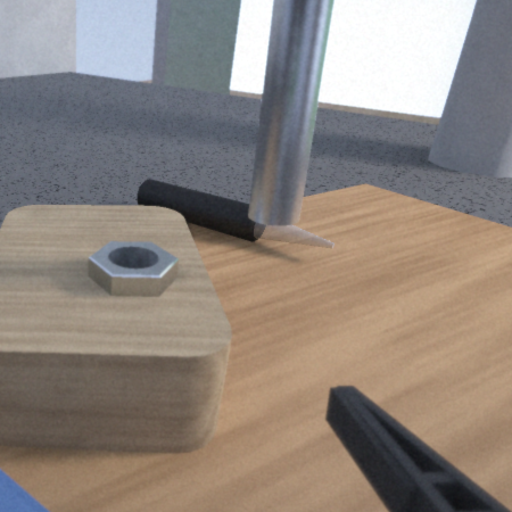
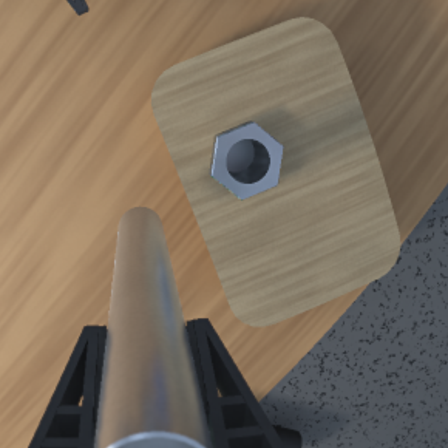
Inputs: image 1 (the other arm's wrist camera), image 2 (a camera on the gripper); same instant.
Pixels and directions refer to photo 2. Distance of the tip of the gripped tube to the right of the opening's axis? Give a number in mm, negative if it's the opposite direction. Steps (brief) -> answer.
Tip at (140, 228), opening at (248, 161)
Gap along the axis ≈ 10.7 mm
Pushed straight in, it lands at (141, 220)
Its miss has a component of 105.8 px to the left
Scale that way ≈ 3.2 px/mm
Offset = 105.8 / 3.2 = 33.1 mm
Answer: -33.1

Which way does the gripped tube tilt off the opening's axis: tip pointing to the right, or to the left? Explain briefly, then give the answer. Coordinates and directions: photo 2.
Tip at (140, 228)
50 mm back along its center line: (144, 288)
If it were straight, that would be at (133, 287)
The difference has a component of 10.4 px to the right
At about 4.95 px/mm, that's 10.4 / 4.95 = 2.1 mm
Its rear end leans asin(2.1 / 50) = 2° that way, so its tip points to the left
Answer: left

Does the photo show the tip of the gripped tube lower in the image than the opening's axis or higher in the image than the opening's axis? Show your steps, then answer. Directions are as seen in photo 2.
Tip at (140, 228), opening at (248, 161)
Gap along the axis ≈ 10.7 mm
Pushed straight in, it lands at (141, 220)
Its miss has a component of 60.0 px toward the bottom of the picture
Scale that way ≈ 3.18 px/mm
Offset = 60.0 / 3.18 = 18.9 mm
Answer: lower
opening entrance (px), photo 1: (133, 257)
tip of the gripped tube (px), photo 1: (273, 217)
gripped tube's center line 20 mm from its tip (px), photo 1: (283, 144)
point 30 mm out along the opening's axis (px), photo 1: (139, 151)
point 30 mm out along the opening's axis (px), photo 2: (268, 175)
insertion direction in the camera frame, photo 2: [0.08, -0.15, 0.99]
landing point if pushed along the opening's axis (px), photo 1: (266, 252)

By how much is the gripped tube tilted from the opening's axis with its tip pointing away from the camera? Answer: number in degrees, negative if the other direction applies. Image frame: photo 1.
-1

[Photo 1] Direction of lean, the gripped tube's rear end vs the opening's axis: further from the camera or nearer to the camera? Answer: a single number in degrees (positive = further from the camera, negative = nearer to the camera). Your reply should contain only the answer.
1

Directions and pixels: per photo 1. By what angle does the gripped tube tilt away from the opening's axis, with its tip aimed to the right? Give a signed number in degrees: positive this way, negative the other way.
2

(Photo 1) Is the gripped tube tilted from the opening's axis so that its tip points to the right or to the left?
right

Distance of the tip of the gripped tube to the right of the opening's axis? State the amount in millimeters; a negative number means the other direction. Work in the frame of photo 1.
35.7

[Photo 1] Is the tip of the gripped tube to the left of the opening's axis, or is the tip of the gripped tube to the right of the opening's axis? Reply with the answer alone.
right
